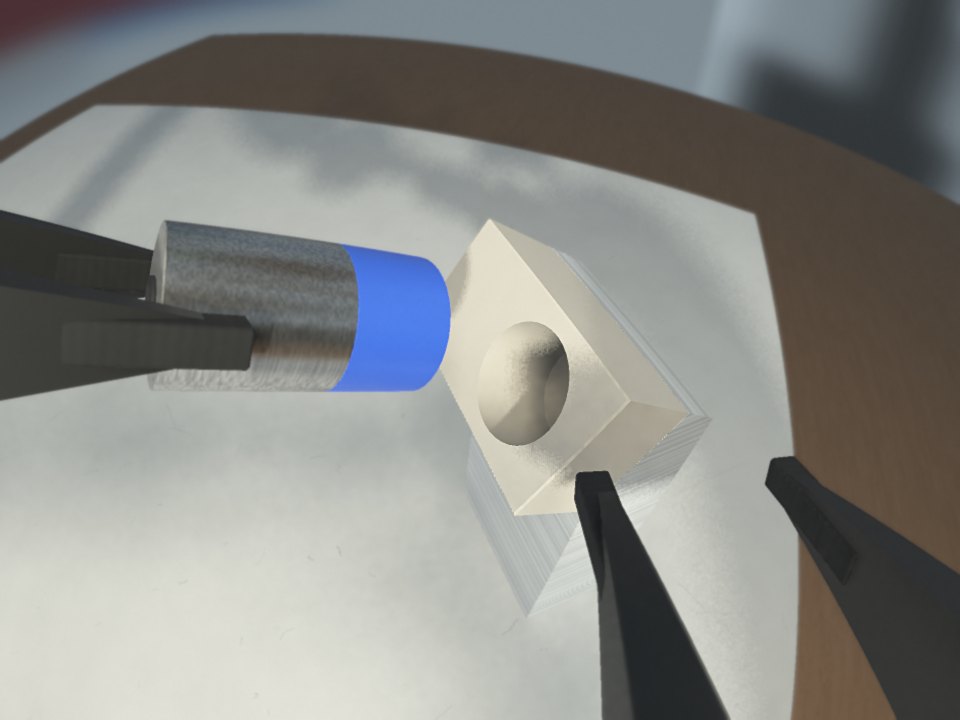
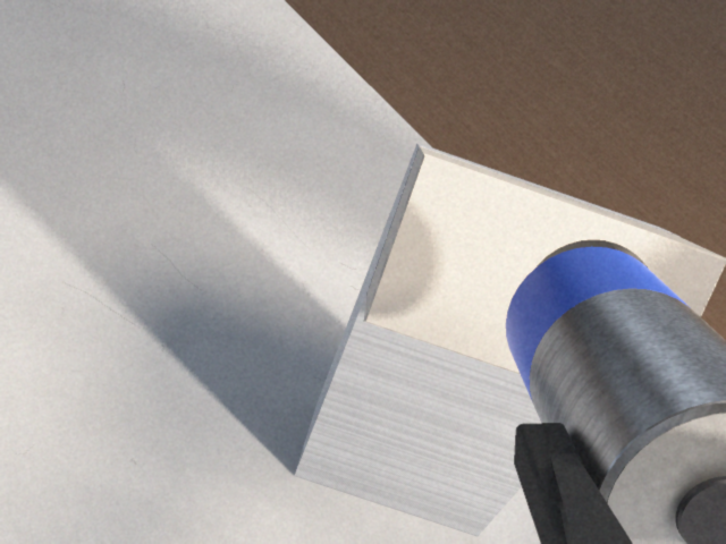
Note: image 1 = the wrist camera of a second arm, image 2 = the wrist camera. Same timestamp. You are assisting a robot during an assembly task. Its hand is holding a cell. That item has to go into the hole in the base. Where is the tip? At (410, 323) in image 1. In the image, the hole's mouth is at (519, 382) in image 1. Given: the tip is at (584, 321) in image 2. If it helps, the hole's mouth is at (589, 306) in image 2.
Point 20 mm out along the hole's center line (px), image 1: (464, 371)
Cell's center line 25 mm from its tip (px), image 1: (316, 316)
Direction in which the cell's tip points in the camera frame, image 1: [0.75, 0.03, 0.66]
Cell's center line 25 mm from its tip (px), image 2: (625, 379)
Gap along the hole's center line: 33.6 mm
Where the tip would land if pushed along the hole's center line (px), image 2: (550, 283)
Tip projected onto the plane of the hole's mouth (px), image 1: (507, 349)

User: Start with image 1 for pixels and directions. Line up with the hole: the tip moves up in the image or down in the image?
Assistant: Down

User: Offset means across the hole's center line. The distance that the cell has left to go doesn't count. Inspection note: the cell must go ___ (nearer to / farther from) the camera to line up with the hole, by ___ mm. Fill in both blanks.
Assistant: Nearer to, 7.9 mm

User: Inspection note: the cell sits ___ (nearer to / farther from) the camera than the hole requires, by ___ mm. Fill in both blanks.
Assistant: Farther from, 7.9 mm

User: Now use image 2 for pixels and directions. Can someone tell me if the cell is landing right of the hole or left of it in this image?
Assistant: It's landing left of it.

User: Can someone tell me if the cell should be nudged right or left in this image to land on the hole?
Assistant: It should be nudged right.
